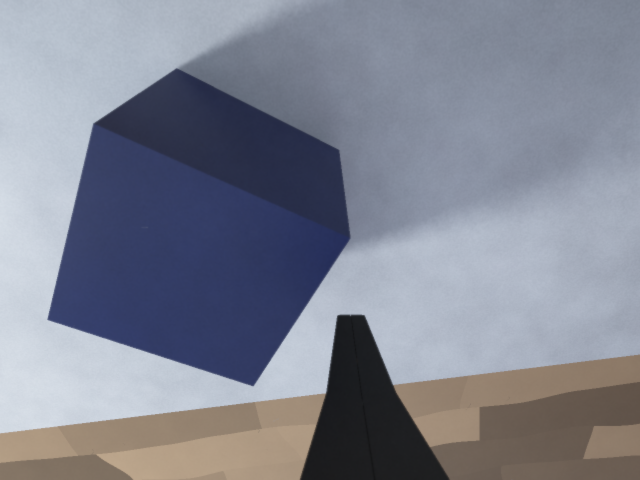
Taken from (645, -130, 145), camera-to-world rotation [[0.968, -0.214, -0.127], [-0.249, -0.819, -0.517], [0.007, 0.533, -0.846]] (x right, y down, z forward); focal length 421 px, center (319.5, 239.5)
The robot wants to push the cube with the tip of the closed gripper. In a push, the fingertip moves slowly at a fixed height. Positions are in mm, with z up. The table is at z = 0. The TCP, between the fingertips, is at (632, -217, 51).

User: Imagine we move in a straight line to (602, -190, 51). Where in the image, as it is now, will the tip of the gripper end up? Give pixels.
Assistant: (221, 271)

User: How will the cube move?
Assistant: It slides along with almost no turn.

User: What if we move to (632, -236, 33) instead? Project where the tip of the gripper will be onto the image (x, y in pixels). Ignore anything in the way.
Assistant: (358, 323)

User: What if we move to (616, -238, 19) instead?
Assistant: (314, 310)

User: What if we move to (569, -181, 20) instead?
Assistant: (137, 215)
